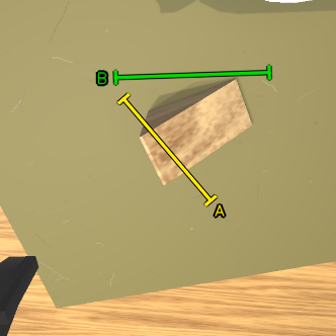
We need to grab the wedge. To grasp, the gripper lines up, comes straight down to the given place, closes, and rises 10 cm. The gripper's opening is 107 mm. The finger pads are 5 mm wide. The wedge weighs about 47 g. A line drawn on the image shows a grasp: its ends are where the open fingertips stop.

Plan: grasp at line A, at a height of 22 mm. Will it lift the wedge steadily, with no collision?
Yes.
